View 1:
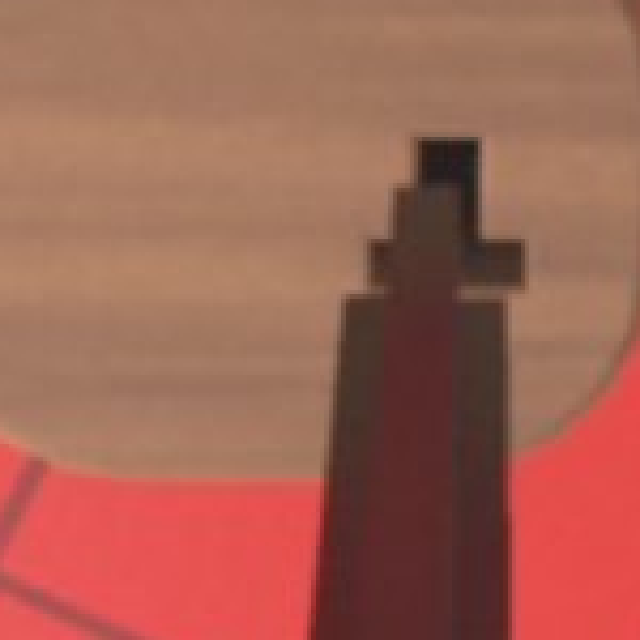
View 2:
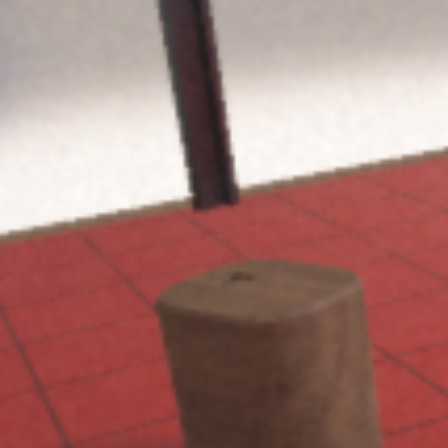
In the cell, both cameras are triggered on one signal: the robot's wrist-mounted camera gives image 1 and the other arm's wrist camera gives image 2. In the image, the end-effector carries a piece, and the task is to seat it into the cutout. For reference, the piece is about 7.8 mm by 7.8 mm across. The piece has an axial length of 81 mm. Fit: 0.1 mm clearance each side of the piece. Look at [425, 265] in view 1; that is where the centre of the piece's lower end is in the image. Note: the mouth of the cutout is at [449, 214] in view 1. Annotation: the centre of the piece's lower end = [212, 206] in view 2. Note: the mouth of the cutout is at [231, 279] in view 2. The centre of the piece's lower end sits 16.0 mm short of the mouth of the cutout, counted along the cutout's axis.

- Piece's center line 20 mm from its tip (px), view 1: [418, 422]
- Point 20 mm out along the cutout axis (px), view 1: [456, 352]
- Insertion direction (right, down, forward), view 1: [0.00, -0.39, 0.92]
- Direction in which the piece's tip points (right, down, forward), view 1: [0.03, -0.40, 0.92]
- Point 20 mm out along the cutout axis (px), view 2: [214, 182]
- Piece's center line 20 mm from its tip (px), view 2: [195, 102]
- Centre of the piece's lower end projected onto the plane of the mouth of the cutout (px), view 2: [226, 284]
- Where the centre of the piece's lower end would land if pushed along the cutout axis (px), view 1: [422, 160]

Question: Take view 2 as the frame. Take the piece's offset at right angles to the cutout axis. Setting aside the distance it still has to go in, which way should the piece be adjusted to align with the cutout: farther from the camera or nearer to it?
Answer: Farther

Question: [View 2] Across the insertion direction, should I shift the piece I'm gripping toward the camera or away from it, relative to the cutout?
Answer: I should shift it away from the camera.

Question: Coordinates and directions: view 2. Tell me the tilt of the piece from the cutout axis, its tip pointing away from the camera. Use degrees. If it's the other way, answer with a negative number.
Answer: 1

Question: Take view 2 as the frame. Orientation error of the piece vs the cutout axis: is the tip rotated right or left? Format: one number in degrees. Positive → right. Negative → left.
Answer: -1
